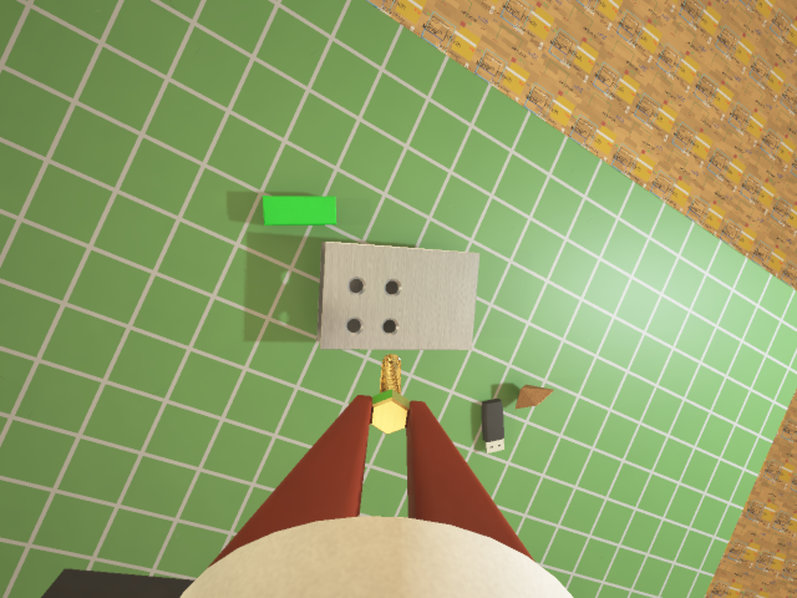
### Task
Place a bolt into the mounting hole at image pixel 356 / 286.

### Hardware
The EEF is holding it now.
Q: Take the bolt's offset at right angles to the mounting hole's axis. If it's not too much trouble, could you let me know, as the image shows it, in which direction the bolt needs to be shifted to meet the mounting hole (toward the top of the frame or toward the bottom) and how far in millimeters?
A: Toward the top of the frame, 25.7 mm
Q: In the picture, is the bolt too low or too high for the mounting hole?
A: It's too low in the picture.
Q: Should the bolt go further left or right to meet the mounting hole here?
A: left
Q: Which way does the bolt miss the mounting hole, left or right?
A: right
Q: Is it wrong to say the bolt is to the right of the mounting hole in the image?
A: No
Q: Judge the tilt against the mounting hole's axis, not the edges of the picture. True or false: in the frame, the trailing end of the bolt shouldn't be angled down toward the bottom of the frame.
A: True
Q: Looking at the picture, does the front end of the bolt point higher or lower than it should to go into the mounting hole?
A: higher
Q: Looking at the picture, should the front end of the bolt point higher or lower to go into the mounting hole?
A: lower
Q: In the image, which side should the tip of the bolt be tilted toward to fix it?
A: Left
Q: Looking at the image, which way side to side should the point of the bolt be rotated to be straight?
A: Left
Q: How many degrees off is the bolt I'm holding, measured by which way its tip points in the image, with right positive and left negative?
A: 15°
